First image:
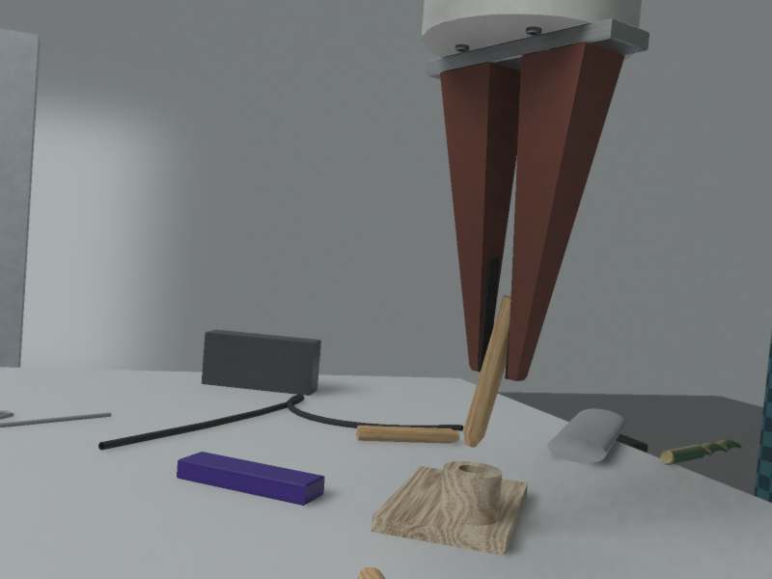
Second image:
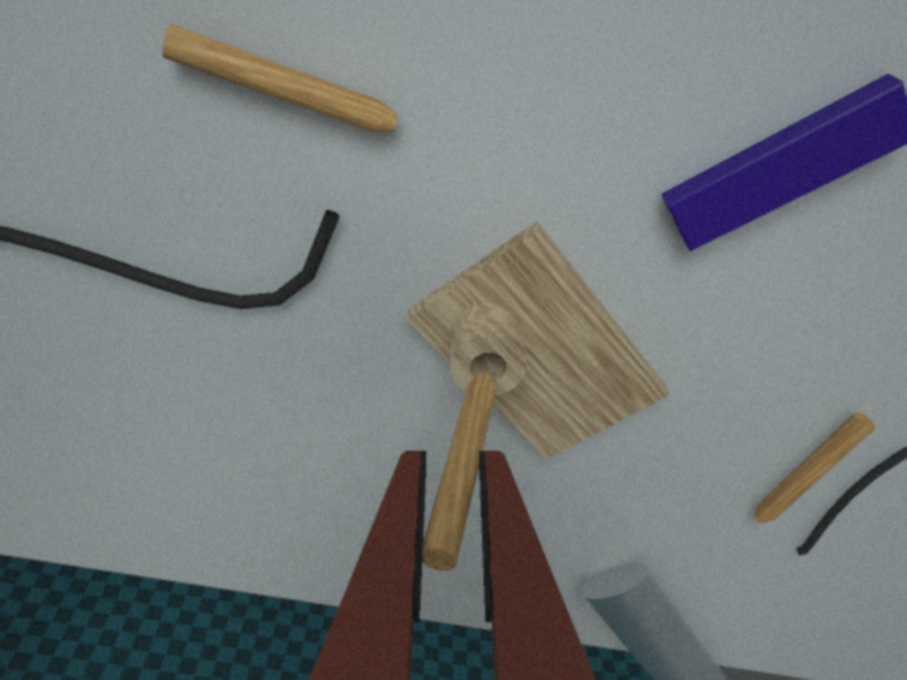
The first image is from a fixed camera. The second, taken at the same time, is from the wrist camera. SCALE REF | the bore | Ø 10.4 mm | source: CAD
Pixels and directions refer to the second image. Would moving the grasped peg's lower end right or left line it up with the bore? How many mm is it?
1 mm right

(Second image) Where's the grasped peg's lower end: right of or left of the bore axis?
Left

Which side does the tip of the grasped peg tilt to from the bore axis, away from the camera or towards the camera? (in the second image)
Towards

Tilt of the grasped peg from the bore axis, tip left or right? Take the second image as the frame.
Right

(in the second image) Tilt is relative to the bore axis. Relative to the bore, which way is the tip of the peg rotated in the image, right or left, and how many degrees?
Right, 12 degrees

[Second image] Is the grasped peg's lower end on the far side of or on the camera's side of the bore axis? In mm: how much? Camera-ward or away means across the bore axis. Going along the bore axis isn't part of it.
4 mm to the camera's side

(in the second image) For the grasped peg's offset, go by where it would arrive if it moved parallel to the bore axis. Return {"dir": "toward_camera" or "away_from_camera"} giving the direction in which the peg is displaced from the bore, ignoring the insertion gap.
{"dir": "toward_camera"}

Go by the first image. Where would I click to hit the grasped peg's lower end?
[470, 444]

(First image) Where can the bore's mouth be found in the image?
[472, 469]

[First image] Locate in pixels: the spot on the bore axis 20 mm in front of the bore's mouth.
[477, 414]

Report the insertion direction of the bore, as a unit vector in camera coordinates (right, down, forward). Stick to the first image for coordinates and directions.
[-0.08, 1.00, 0.05]

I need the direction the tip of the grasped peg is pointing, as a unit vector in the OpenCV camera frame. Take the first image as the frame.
[-0.25, 0.95, 0.18]

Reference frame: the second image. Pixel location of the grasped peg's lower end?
[484, 378]

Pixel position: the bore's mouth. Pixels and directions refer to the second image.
[488, 367]

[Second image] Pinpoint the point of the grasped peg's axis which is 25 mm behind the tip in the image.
[466, 449]

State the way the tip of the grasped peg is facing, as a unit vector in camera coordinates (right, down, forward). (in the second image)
[0.21, -0.63, 0.75]

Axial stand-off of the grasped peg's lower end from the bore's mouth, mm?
10 mm

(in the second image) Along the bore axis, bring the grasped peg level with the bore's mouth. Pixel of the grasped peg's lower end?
[483, 356]

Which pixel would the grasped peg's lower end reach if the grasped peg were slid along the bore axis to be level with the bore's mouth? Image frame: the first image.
[468, 471]

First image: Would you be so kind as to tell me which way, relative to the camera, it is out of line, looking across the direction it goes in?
Toward the camera

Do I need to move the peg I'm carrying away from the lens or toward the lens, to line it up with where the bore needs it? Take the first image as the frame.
I need to move it away from the lens.
